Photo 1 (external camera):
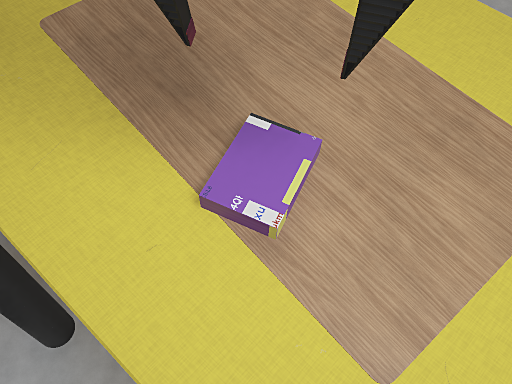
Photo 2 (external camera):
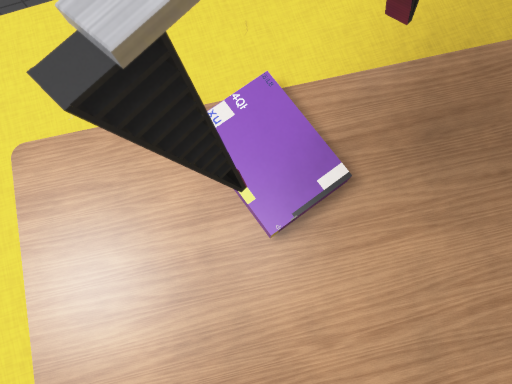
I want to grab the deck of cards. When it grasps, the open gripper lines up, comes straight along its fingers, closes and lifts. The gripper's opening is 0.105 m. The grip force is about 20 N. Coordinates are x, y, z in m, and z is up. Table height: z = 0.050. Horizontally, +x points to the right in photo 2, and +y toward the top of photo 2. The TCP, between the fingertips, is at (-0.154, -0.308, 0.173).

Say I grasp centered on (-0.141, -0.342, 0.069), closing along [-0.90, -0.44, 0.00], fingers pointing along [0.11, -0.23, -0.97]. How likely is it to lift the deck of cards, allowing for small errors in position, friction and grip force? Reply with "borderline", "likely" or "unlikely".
unlikely
